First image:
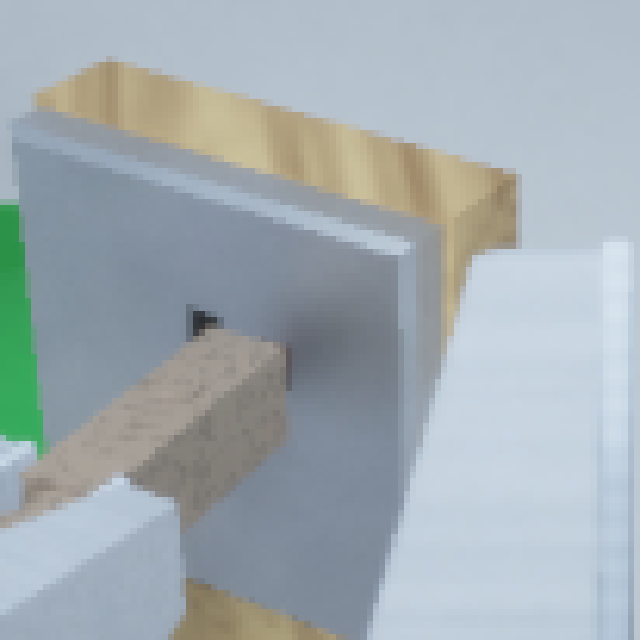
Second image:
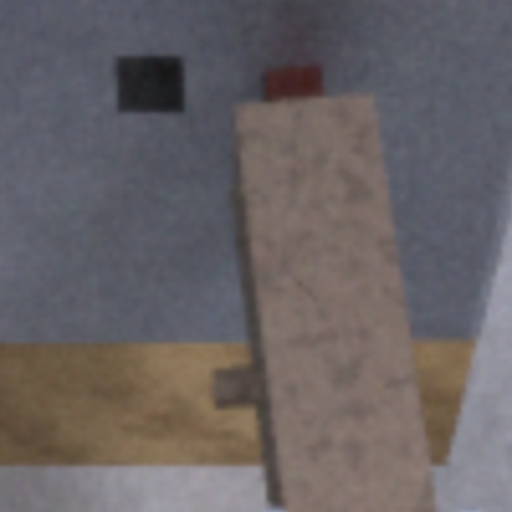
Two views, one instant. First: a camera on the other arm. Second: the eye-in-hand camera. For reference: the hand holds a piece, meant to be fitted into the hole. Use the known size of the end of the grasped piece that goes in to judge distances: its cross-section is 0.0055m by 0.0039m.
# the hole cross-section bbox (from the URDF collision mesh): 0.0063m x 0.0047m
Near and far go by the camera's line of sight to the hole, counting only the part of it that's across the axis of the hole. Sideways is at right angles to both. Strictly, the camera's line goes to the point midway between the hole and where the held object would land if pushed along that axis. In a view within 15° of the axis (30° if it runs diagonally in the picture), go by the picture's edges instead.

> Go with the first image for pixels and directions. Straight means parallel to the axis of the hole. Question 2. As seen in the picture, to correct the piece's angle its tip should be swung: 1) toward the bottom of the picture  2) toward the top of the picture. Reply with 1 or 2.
1

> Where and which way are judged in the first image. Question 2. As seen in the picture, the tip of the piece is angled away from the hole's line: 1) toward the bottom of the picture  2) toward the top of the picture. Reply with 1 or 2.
2

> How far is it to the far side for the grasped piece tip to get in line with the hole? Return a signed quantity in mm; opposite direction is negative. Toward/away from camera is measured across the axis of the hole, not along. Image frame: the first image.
+7

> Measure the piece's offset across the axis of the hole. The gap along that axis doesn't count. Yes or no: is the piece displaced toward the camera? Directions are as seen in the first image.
Yes

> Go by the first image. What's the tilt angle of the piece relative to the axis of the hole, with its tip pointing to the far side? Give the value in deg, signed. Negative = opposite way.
+4

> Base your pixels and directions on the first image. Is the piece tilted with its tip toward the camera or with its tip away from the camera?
It's tilted 4° with its tip away from the camera.
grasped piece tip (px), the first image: [274, 362]
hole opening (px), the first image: [205, 336]
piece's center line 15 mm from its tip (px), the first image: [199, 424]
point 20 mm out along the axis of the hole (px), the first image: [86, 412]
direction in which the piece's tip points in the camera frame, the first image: [0.40, -0.46, 0.79]
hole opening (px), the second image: [150, 85]
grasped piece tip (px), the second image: [290, 90]
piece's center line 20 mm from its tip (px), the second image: [325, 339]
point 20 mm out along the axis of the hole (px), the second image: [147, 334]
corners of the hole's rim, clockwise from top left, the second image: [115, 56], [182, 56], [183, 113], [118, 113]
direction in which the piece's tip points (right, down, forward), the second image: [-0.10, -0.93, 0.35]
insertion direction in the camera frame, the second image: [0.00, -0.93, 0.36]
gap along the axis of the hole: 0 mm
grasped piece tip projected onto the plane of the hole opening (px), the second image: [290, 86]
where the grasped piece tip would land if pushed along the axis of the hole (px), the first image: [276, 361]
